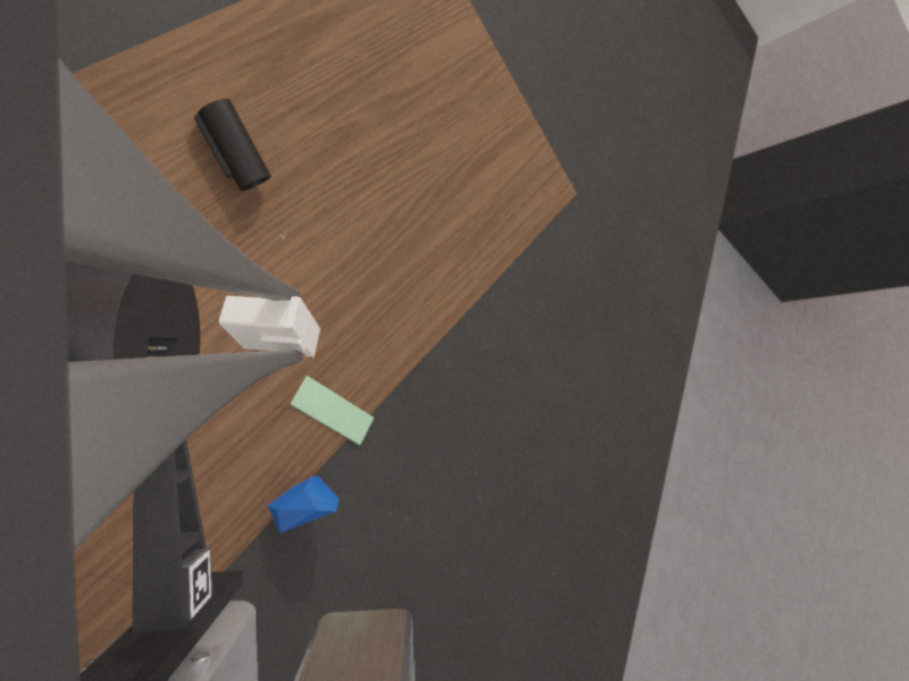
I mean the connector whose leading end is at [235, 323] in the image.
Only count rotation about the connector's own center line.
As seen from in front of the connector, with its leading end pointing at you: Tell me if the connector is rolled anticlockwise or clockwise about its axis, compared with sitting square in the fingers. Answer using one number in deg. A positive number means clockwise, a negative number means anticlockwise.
-25

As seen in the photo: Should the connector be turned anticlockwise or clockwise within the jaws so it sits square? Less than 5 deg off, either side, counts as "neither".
anticlockwise

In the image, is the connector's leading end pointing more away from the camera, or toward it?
away
